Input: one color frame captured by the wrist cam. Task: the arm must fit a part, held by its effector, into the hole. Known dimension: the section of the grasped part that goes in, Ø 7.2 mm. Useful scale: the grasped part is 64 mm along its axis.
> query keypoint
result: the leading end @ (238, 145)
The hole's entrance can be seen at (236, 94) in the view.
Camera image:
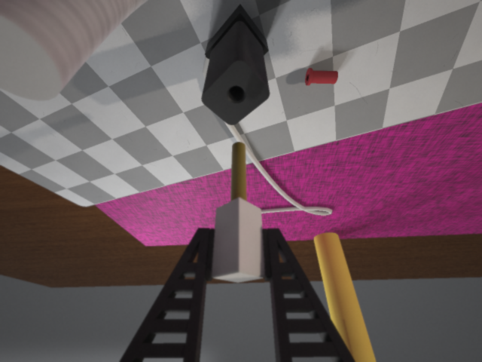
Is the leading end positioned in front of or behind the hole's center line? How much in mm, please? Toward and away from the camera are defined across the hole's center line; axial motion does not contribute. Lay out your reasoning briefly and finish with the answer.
Leading end at (238, 145), hole at (236, 94)
Gap along the axis ≈ 13.3 mm
Pushed straight in, it lands at (238, 129)
Its miss has a component of 34.8 px away from the viewer
Scale that way ≈ 1.66 px/mm
Offset = 34.8 / 1.66 = 21.0 mm
So: 21.0 mm behind

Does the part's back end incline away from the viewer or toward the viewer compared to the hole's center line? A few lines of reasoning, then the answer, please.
Leading end at (238, 145)
50 mm back along its center line: (238, 239)
If it were straight, that would be at (238, 237)
The difference has a component of 2.1 px away from the viewer
At about 1.04 px/mm, that's 2.1 / 1.04 = 2.0 mm
Its back end leans asin(2.0 / 50) = 2° that way, so its leading end points toward the viewer
So: away
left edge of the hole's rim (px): (228, 94)
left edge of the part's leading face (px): (233, 145)
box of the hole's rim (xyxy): [228, 86, 244, 102]
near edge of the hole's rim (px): (236, 86)
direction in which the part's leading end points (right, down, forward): [-0.01, -0.82, 0.58]
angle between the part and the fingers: 4°
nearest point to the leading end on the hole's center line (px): (236, 110)
